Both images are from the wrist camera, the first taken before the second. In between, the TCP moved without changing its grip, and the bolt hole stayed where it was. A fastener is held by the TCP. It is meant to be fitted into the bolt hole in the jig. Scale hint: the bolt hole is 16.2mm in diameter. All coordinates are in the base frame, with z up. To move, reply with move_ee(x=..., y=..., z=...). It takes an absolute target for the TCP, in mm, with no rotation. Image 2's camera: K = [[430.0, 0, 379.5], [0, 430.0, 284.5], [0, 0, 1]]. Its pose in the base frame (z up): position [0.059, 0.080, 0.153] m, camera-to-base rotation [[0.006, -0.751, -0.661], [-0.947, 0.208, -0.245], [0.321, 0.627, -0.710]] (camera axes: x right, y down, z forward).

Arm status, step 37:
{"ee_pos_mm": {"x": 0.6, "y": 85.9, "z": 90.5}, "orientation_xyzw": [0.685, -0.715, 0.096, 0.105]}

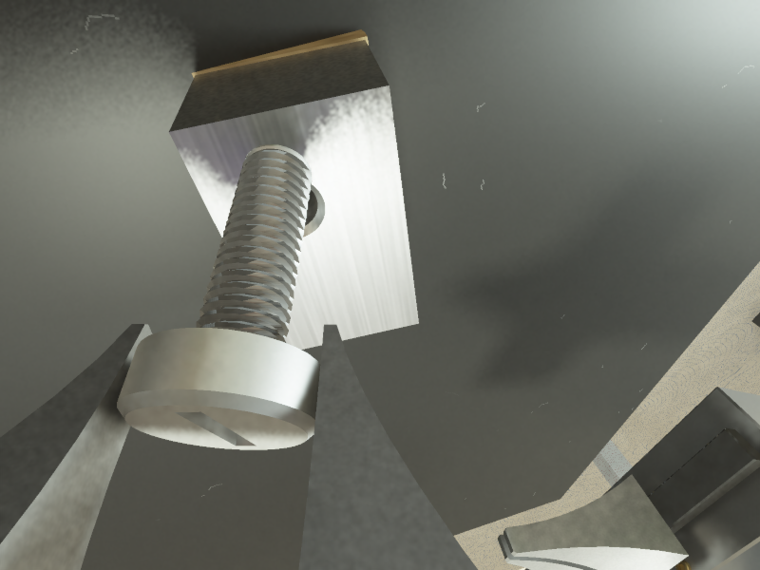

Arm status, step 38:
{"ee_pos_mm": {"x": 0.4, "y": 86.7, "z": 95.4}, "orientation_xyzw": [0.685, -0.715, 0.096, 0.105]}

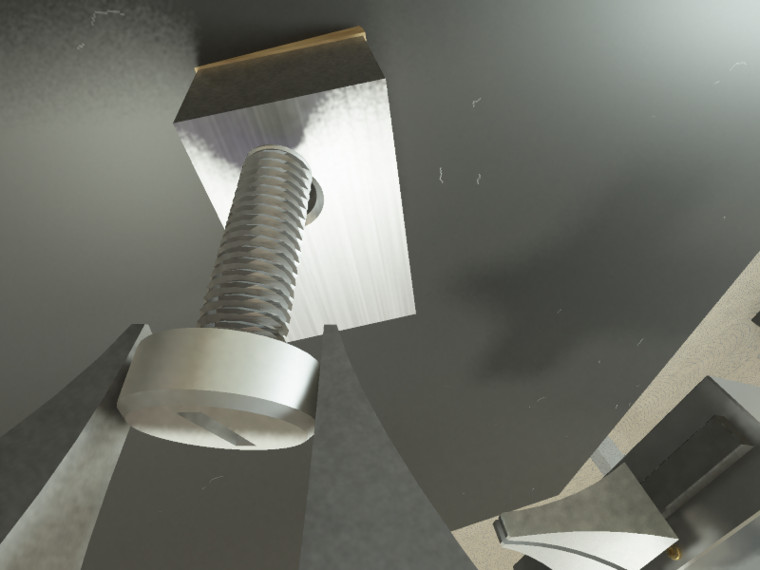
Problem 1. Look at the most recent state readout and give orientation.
[0.685, -0.715, 0.096, 0.105]

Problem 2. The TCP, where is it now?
{"x": 0.4, "y": 86.7, "z": 95.4}

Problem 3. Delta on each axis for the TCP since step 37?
{"x": -0.2, "y": 0.8, "z": 4.9}
